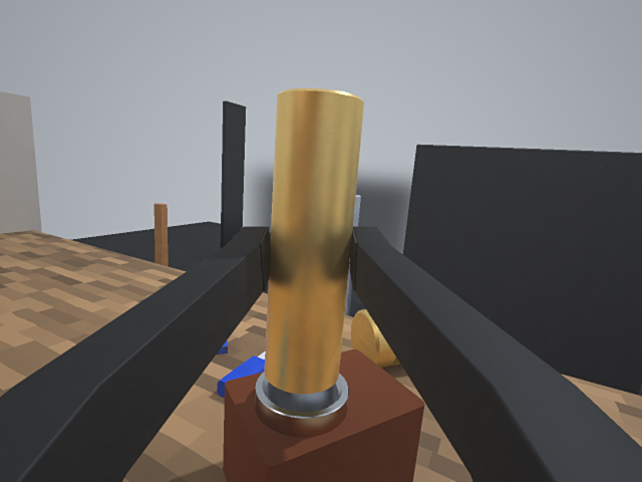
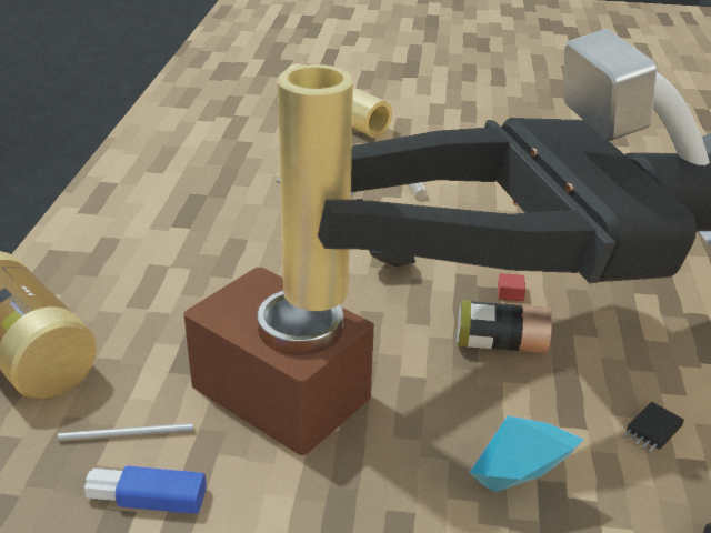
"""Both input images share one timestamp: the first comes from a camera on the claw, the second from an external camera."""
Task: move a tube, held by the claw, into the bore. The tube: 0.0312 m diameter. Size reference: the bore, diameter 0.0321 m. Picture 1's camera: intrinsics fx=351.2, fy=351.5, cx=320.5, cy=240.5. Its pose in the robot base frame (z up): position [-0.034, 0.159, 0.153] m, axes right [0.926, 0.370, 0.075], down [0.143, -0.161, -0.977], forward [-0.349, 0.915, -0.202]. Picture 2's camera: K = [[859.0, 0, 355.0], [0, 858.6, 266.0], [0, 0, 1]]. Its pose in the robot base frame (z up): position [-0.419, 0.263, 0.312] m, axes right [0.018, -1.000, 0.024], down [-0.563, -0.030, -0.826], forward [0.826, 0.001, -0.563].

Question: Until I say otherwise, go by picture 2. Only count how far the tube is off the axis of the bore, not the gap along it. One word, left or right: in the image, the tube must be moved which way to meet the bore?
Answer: left
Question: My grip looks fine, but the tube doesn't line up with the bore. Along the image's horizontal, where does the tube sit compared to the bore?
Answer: To the right of it.
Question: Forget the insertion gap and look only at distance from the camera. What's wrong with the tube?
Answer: Too far from the camera.
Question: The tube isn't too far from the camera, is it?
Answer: Yes, it is.
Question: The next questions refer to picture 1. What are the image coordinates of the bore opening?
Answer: [302, 384]
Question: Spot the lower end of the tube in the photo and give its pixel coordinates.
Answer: [301, 370]
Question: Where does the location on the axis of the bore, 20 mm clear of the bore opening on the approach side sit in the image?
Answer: [305, 343]
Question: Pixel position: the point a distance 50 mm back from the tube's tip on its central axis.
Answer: [309, 255]
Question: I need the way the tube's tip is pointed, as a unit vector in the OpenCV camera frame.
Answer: [-0.07, 0.98, 0.20]
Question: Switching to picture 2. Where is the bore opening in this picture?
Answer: [300, 313]
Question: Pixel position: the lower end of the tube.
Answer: [315, 291]
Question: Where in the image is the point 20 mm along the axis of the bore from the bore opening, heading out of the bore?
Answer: [299, 279]
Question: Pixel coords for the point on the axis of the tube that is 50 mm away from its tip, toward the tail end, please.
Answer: [315, 200]
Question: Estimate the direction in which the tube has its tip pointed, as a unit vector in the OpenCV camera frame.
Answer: [-0.02, 0.83, 0.56]
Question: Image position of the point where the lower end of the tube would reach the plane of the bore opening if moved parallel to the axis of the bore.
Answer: [315, 310]
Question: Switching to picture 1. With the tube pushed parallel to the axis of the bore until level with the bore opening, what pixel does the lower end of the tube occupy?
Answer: [300, 395]
